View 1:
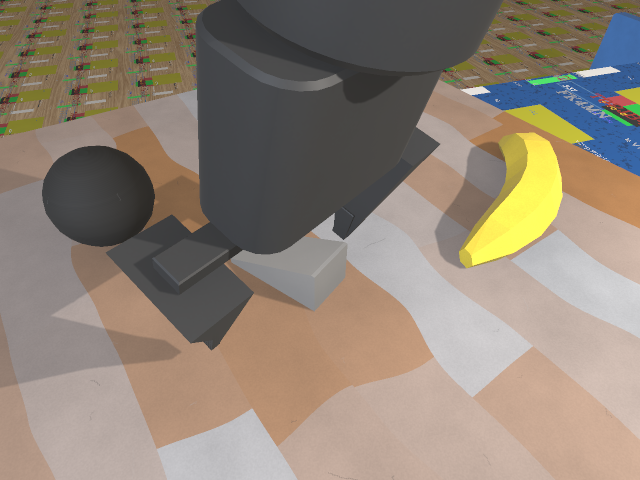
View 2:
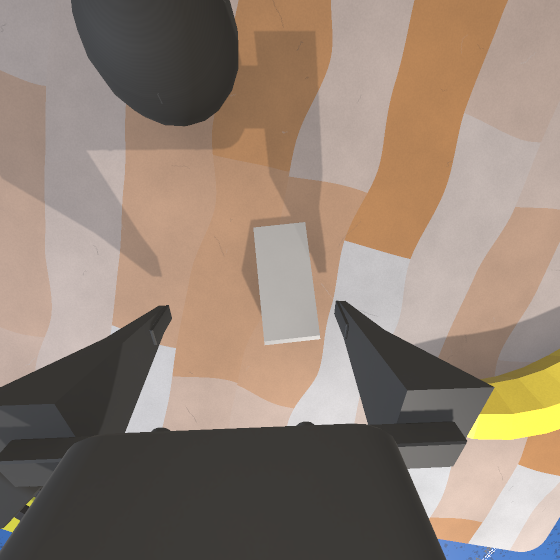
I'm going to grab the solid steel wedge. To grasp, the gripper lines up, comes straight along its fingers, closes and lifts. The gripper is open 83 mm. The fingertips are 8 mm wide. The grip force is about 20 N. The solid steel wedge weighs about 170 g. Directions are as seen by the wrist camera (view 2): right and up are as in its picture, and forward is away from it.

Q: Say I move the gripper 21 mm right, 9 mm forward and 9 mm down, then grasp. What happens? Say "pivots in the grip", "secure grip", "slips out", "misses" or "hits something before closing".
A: secure grip
